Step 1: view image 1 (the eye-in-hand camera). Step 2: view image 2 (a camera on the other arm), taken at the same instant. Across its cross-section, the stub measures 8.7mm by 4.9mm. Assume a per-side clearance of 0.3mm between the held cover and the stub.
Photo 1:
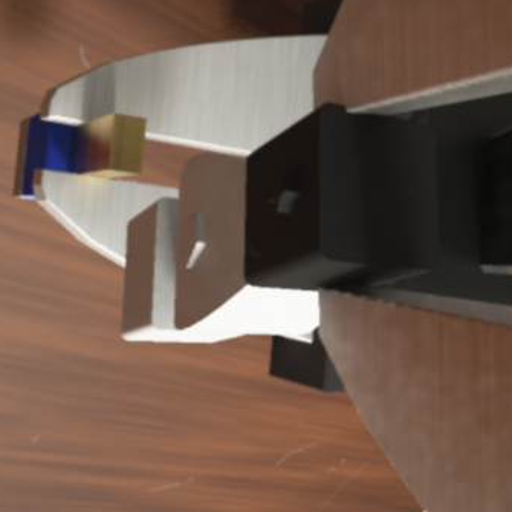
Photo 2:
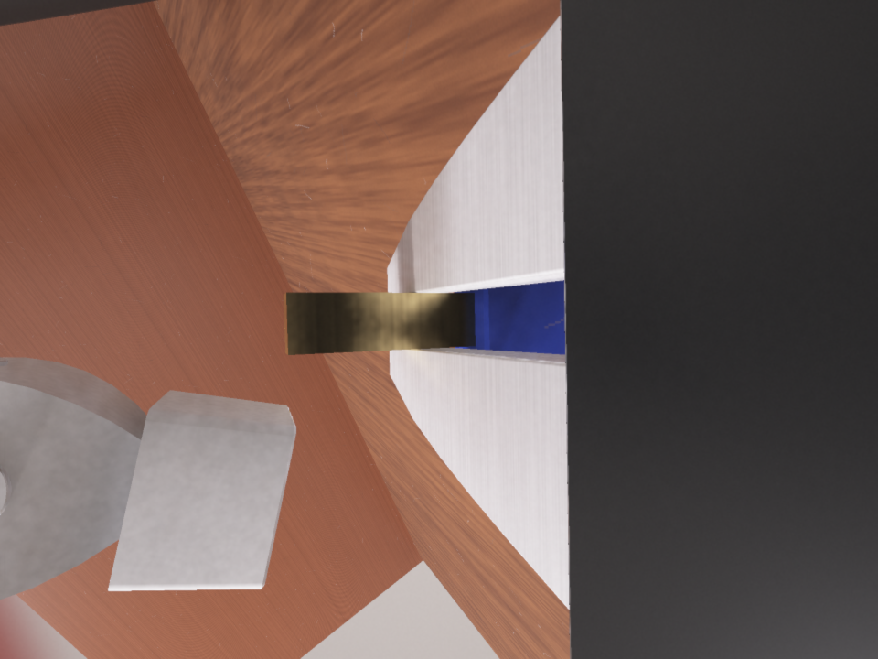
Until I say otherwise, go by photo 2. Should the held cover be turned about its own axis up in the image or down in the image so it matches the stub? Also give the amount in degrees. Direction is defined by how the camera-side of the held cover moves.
Up, 1°
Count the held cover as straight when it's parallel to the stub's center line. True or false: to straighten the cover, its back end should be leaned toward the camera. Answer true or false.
false
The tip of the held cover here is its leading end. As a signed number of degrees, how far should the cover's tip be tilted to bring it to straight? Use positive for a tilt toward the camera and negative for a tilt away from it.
+2°
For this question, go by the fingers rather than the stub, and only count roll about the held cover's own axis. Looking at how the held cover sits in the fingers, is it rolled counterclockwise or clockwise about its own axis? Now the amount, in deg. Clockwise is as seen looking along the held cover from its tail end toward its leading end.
Clockwise, 9°
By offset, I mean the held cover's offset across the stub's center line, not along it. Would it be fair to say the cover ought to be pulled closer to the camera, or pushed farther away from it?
pushed
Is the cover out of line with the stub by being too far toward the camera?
Yes
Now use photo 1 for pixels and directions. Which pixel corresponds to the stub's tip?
[127, 143]
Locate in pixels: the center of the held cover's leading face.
[172, 281]
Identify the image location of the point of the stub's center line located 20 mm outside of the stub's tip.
[169, 133]
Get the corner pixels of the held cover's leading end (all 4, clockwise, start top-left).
[127, 218], [218, 229], [215, 342], [120, 339]
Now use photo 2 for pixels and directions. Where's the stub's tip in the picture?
[285, 323]
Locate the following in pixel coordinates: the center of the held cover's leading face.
[277, 486]
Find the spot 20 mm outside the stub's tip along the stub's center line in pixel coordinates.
[119, 327]
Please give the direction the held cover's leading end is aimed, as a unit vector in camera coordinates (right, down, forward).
[0.91, 0.19, 0.38]
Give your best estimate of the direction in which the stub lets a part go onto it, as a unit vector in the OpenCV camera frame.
[0.92, -0.03, 0.38]
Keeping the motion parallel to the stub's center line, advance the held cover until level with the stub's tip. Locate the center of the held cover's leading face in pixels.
[295, 484]
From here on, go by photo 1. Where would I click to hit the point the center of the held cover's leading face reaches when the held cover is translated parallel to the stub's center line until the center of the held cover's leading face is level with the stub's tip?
[167, 280]
